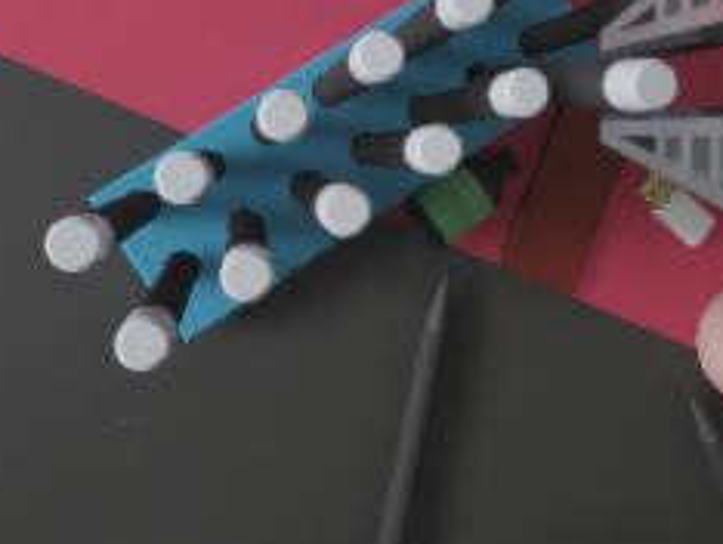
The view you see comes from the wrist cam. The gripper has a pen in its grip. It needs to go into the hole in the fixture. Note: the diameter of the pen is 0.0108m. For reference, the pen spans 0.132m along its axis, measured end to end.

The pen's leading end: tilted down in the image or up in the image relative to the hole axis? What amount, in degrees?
Up, 5°
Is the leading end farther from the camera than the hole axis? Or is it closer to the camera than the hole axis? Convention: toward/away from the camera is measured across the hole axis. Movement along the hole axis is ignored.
Closer
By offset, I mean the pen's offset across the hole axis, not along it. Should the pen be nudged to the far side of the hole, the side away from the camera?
Yes
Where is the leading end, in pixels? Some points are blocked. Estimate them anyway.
(474, 80)
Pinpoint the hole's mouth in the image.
(480, 76)
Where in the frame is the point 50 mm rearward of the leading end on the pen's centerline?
(521, 81)
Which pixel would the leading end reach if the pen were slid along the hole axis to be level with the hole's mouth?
(470, 82)
